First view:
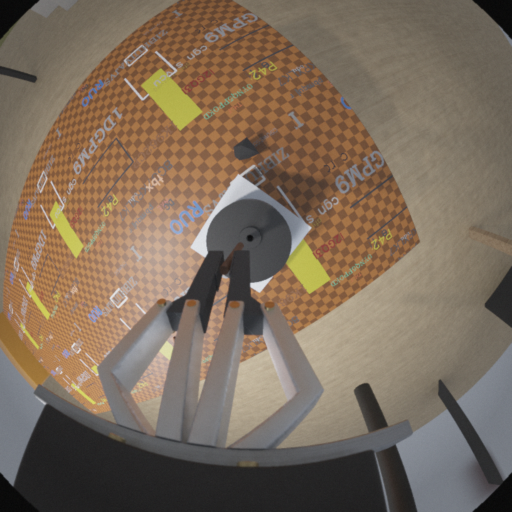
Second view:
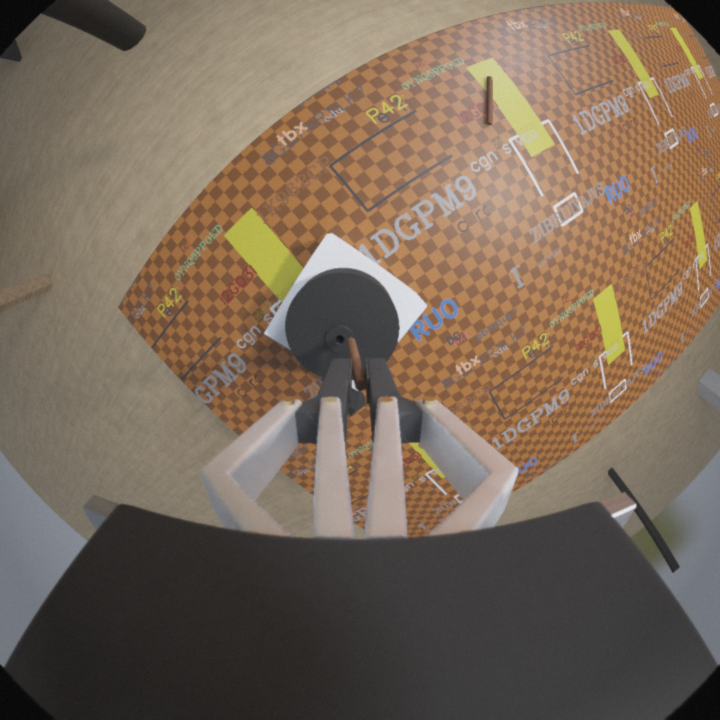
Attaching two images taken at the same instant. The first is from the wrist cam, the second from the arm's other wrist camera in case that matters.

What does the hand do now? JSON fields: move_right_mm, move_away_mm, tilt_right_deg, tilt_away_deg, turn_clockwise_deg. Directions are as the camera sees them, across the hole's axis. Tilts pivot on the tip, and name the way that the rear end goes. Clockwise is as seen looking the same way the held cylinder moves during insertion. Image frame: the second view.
{"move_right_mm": -7.7, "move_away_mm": 4.4, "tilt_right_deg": -6, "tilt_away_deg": 1, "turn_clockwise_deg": 0}

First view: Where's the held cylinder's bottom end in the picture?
[240, 245]

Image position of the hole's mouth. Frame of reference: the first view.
[250, 238]

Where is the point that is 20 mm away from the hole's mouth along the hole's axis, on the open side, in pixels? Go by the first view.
[249, 243]

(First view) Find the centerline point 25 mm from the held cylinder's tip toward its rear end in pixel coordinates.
[234, 254]

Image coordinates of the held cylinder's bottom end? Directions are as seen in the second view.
[350, 341]

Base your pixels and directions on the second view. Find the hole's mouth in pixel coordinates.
[339, 339]

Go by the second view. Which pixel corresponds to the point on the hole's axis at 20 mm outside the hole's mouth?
[338, 351]

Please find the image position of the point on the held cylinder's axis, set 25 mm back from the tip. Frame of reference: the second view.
[354, 357]

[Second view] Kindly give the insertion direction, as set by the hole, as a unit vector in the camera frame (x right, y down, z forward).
[-0.01, -0.43, 0.90]

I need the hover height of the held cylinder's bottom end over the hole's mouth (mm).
13.1 mm

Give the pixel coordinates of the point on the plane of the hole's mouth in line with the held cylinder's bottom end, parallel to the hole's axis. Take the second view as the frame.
[351, 334]

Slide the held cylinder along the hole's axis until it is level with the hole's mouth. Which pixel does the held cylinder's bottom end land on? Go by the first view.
[241, 241]
